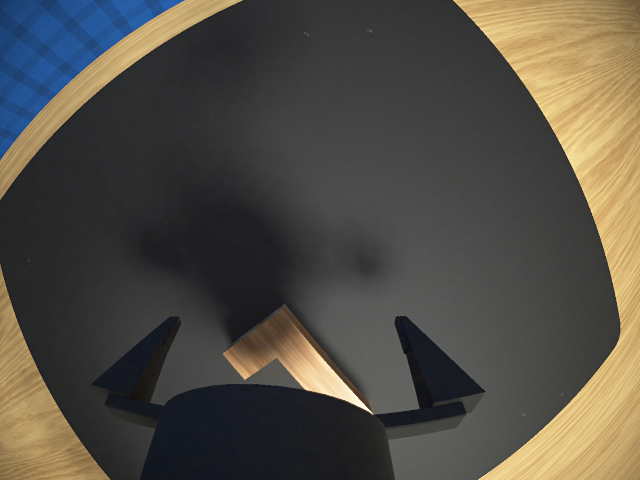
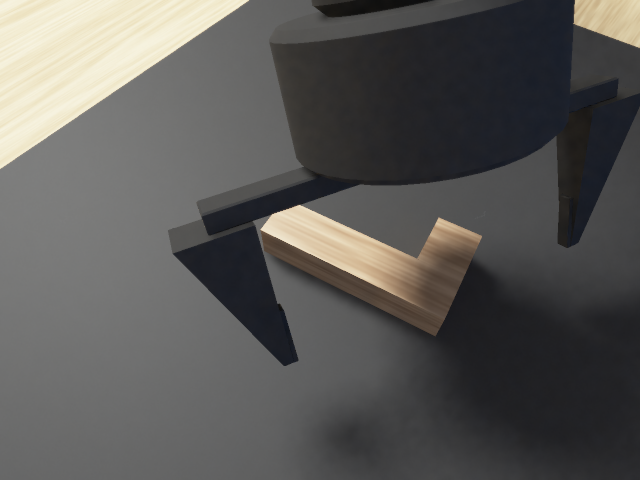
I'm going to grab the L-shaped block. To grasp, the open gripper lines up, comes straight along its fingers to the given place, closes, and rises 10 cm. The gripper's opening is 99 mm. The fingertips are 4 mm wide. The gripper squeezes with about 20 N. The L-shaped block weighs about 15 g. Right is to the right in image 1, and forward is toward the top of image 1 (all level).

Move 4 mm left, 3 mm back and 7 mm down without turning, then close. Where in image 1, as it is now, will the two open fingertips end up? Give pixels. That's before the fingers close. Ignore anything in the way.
(180, 322) and (383, 323)

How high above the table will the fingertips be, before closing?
17 mm

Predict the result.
The fingers miss it, and close on air.

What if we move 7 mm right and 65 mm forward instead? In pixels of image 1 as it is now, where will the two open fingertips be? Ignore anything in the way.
(193, 182) and (407, 177)
